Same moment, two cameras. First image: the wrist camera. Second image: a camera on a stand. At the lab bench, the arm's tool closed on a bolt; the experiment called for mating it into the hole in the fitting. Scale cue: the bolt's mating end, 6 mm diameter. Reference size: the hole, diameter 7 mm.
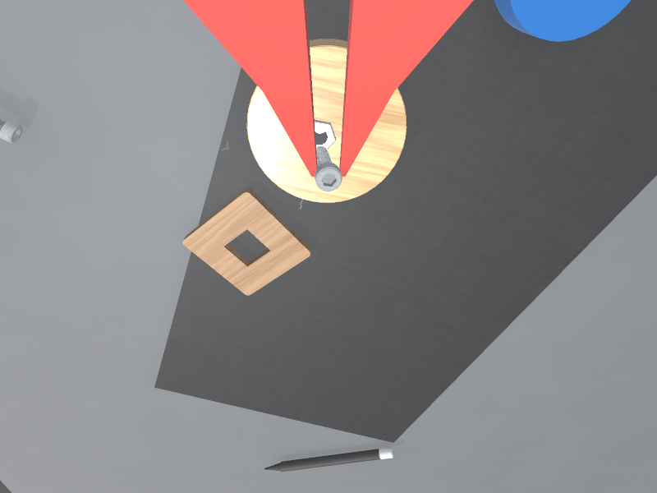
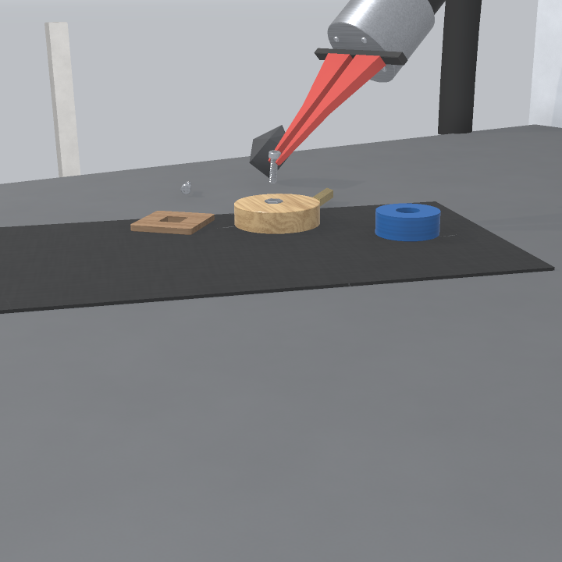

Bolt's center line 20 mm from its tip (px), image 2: (274,157)
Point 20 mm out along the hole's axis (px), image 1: (318,156)
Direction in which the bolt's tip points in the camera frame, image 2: [-0.07, 0.91, 0.41]
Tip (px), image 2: (272,182)
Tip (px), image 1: (320,152)
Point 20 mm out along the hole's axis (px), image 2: (273,174)
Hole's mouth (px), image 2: (273,200)

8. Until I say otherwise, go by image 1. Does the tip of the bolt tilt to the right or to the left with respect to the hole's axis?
Left
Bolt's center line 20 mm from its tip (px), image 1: (327,174)
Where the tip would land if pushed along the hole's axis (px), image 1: (321,139)

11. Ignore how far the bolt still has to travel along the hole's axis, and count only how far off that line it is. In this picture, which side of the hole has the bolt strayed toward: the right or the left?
It has strayed toward the right.

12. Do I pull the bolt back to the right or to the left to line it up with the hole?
left
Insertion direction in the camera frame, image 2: [0.01, 0.95, 0.31]
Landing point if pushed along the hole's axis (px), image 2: (273,200)
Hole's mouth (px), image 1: (319,137)

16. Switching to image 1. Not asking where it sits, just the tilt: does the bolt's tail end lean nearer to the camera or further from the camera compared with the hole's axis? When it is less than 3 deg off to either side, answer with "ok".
ok
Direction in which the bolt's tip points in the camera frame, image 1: [-0.14, -0.57, 0.81]

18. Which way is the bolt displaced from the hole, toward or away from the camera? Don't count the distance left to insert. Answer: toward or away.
away

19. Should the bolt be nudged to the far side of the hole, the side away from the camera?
No
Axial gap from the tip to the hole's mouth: 14 mm
